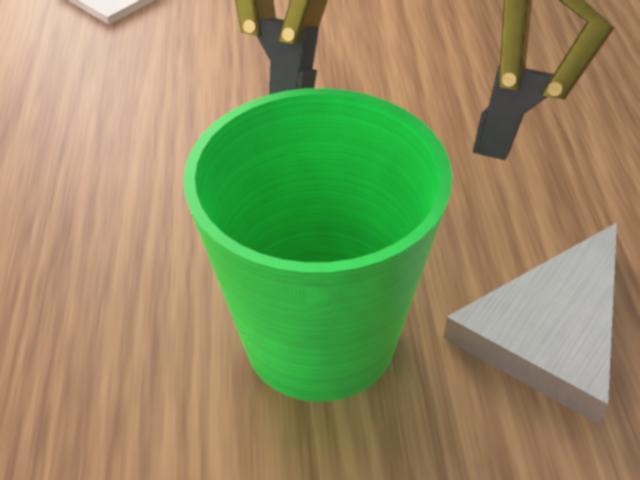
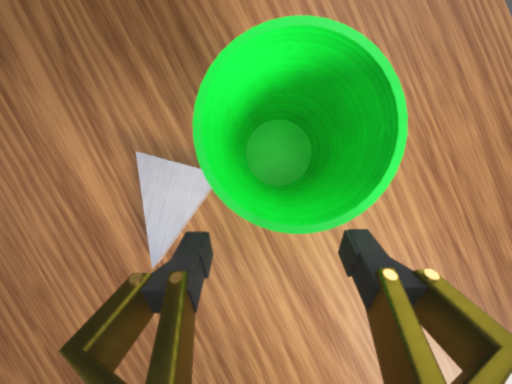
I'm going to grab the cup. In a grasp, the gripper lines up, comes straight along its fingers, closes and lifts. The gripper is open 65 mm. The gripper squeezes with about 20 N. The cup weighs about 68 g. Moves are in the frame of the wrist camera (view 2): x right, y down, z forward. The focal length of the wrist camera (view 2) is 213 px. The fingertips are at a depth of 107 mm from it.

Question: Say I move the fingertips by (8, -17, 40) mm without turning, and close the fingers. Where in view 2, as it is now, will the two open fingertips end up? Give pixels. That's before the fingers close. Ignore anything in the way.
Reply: (235, 205) and (329, 203)

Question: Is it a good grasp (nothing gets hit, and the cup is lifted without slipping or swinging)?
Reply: No

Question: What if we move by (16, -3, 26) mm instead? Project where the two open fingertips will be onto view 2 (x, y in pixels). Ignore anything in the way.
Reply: (245, 229) and (350, 227)

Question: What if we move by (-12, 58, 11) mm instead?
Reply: (194, 342) and (311, 341)
